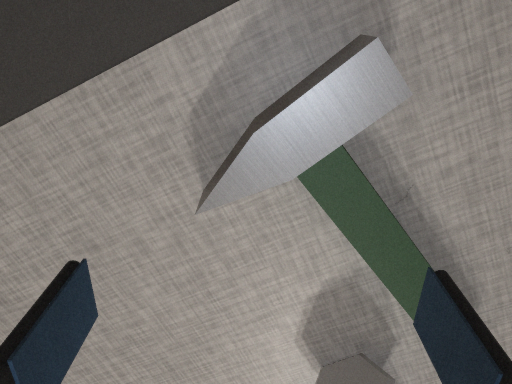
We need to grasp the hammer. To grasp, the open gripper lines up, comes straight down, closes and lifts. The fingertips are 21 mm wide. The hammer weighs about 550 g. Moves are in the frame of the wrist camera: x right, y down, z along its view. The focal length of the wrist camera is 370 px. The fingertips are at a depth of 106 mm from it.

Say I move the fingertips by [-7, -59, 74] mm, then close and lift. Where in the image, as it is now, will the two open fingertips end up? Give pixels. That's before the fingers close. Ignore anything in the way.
[145, 128] and [338, 132]

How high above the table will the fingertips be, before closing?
6 mm

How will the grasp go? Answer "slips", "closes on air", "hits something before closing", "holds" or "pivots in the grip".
hits something before closing

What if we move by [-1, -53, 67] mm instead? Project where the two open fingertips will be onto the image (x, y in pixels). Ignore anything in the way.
[154, 138] and [354, 143]
